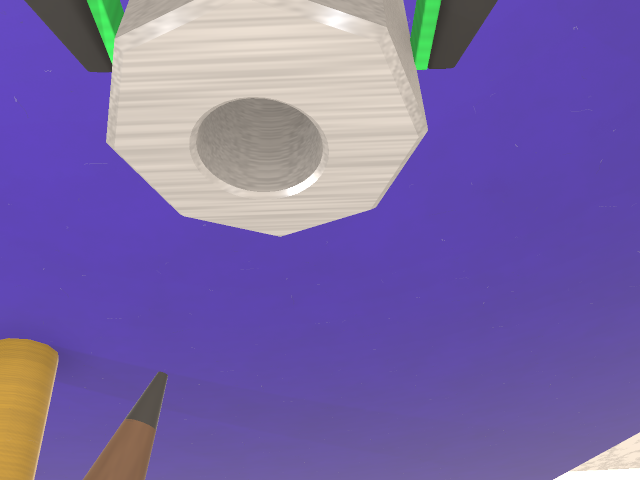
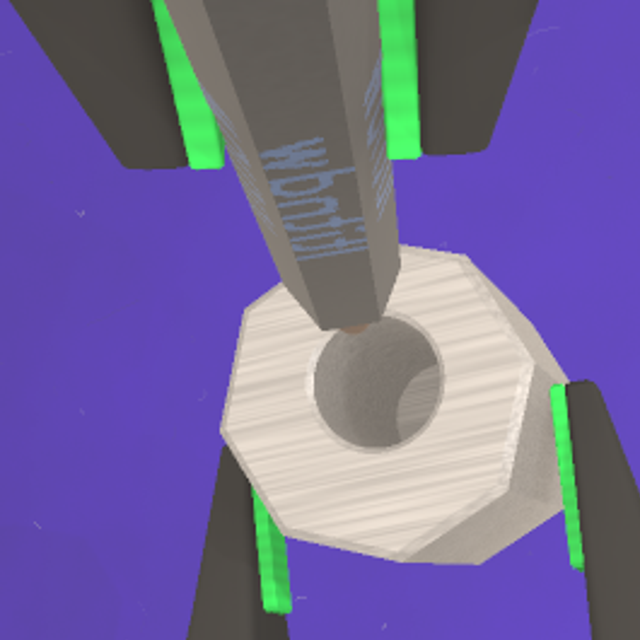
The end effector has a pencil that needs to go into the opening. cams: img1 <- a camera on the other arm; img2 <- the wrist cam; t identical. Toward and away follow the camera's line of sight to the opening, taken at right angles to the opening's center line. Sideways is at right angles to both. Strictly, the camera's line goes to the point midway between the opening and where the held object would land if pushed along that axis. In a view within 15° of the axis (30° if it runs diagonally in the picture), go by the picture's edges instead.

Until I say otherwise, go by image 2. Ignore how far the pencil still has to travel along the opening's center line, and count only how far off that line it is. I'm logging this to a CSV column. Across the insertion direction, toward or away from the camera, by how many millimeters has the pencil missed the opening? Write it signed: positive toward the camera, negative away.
6.9
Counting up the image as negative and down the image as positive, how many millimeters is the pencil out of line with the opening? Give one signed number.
-4.3 mm
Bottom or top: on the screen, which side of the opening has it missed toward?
top
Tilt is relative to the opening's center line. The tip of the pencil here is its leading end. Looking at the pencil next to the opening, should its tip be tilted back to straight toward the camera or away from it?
Its tip should be tilted back toward the camera.
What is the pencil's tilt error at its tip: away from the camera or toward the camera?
The tip is off by 11° away from the camera.
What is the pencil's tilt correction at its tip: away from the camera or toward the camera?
The tip needs 11° toward the camera.
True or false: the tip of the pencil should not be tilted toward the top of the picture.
False
